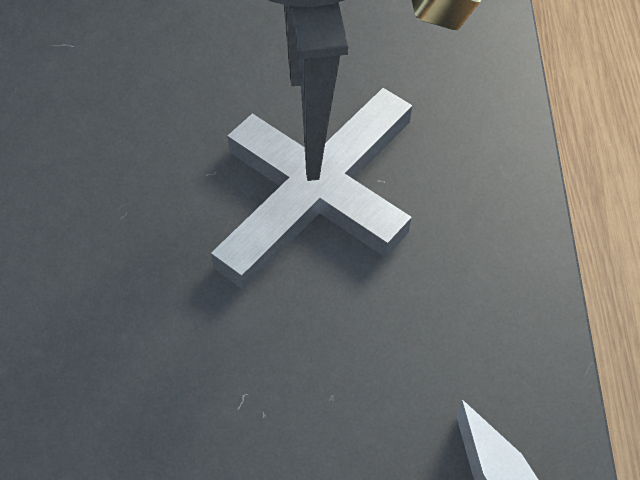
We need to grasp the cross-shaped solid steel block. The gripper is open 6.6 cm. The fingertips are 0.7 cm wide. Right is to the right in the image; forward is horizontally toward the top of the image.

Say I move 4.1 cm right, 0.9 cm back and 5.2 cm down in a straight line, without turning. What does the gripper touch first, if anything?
The cross-shaped solid steel block
